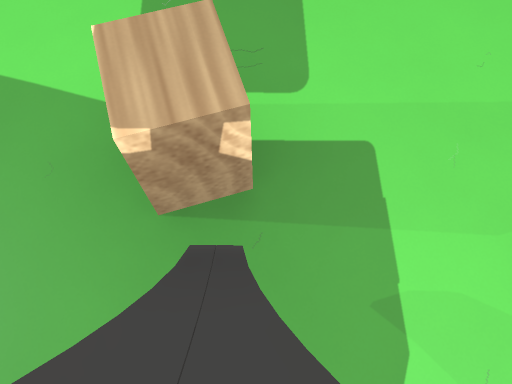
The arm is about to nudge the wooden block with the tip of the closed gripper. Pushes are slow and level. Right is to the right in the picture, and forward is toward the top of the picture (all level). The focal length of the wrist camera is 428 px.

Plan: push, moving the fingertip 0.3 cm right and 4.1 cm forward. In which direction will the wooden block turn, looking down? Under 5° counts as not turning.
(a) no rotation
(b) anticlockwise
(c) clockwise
b

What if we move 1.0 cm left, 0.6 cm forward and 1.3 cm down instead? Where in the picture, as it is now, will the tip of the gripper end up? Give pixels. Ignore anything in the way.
[185, 245]
